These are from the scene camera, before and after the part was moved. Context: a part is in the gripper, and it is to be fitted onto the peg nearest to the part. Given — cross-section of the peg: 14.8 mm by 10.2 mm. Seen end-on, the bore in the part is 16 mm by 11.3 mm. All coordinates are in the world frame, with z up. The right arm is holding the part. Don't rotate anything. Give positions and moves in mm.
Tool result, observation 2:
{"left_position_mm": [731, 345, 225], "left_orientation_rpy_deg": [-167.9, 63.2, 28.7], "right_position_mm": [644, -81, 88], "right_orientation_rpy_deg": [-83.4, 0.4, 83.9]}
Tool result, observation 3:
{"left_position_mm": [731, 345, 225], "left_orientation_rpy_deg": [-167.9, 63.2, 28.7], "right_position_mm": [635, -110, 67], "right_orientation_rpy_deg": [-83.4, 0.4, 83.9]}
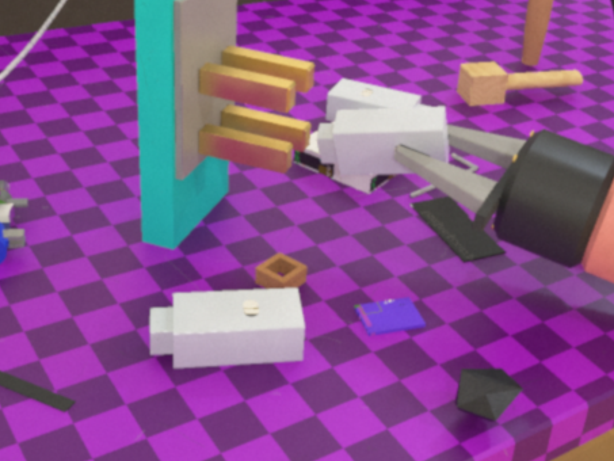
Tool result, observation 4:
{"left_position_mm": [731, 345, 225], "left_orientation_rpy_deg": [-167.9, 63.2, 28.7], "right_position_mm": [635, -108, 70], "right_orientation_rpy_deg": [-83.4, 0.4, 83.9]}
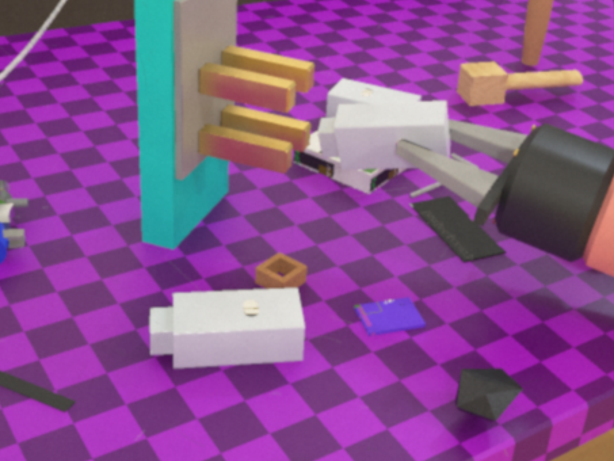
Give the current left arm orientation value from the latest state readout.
[-167.9, 63.2, 28.7]
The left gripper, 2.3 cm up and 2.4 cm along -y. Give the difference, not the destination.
[0, -24, 23]
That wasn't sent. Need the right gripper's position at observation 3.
[635, -110, 67]
